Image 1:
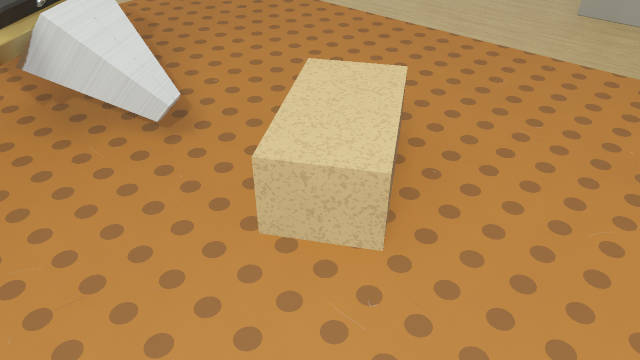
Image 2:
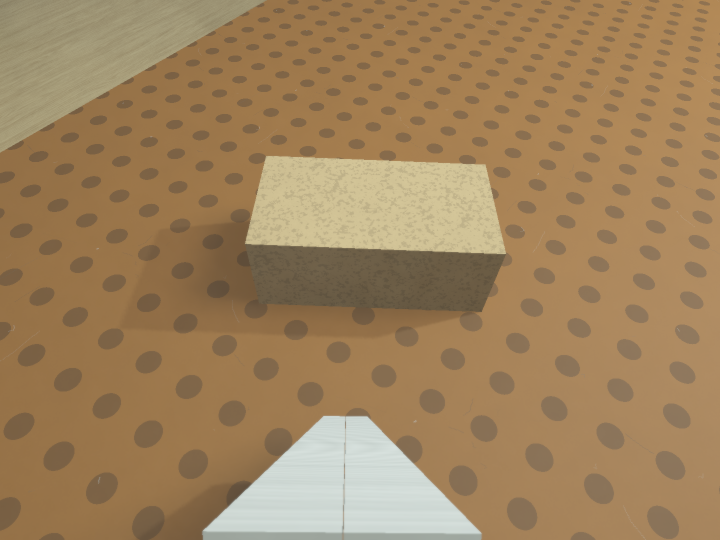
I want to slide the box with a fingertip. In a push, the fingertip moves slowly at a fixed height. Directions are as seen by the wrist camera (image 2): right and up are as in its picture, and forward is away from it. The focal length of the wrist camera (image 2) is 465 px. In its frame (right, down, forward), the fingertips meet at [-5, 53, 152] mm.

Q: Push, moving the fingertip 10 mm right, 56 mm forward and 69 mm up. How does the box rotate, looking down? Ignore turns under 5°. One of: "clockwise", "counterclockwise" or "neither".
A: neither

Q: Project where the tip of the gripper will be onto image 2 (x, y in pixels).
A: [372, 234]

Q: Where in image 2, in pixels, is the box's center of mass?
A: [373, 233]
